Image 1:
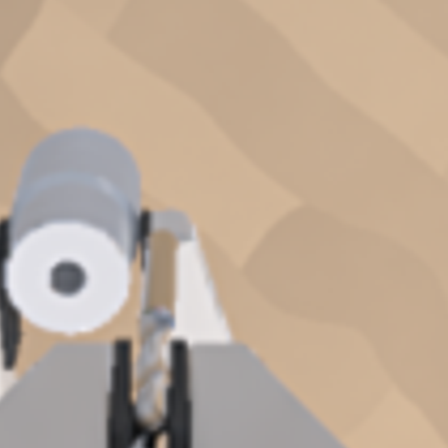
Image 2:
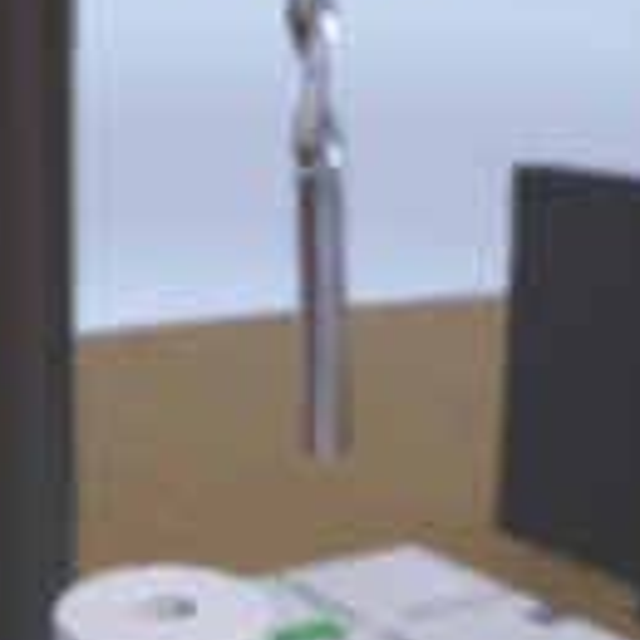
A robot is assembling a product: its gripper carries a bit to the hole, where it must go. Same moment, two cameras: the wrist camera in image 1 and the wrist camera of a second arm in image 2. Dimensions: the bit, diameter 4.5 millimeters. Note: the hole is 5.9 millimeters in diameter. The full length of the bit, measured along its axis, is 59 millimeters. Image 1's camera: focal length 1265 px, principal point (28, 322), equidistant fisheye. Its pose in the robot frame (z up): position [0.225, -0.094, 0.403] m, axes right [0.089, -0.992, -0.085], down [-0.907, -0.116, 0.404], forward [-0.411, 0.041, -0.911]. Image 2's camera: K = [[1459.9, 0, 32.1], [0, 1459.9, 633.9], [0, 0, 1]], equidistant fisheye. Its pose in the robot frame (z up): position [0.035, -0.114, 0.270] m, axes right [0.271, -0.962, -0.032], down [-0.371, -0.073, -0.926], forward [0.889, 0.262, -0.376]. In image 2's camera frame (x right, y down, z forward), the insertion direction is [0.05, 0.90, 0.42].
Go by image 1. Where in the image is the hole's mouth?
(67, 278)
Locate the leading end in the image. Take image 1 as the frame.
(162, 243)
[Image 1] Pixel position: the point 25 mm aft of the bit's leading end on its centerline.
(157, 319)
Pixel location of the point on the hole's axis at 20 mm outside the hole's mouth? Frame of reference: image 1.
(58, 340)
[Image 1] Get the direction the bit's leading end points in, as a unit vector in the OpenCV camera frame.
[0.12, -0.43, 0.89]
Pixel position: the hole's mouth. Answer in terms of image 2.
(162, 606)
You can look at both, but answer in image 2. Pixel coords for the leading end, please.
(325, 456)
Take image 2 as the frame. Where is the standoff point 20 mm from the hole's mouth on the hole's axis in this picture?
(159, 385)
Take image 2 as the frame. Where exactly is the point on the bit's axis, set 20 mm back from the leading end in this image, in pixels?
(321, 238)
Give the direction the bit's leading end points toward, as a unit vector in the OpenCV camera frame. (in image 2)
[0.08, 0.92, 0.40]
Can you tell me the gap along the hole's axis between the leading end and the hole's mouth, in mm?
10.6
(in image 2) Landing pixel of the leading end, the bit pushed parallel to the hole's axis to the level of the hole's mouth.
(322, 563)
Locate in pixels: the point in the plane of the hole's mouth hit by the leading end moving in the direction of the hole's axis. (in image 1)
(162, 214)
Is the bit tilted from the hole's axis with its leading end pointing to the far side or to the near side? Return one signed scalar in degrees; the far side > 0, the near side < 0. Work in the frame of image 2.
-2
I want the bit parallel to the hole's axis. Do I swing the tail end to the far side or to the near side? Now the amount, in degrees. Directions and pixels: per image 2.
2 deg to the near side
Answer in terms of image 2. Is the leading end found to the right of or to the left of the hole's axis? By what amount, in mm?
14.5 mm right
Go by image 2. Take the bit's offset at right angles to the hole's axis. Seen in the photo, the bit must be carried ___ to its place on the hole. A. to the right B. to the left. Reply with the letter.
B
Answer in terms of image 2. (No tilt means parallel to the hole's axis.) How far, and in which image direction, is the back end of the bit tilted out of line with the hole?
2° to the left
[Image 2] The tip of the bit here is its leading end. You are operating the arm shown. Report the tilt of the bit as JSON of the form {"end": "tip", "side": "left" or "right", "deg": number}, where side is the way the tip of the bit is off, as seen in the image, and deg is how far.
{"end": "tip", "side": "right", "deg": 2}
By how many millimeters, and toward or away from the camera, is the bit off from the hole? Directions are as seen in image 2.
10.3 mm away from the camera.
